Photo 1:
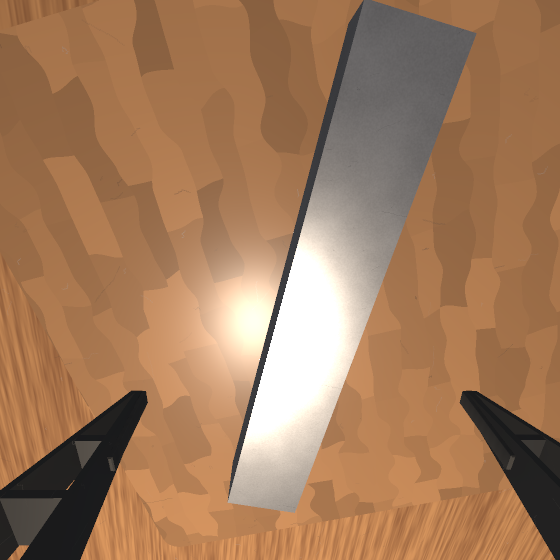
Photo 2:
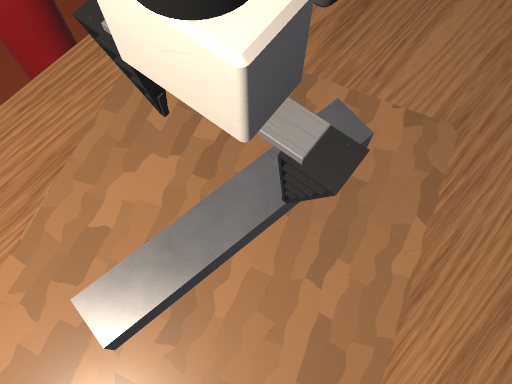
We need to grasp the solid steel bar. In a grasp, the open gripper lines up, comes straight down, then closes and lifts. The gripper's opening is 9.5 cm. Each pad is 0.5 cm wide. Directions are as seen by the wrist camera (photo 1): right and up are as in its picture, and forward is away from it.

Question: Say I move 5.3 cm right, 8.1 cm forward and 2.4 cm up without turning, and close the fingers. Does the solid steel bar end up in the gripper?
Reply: No.

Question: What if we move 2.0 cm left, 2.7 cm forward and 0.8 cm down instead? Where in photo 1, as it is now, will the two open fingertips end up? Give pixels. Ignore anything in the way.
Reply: (119, 394) and (370, 394)

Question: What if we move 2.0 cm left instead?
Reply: (80, 396) and (395, 396)

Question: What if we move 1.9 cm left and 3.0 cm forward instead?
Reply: (127, 370) and (371, 370)
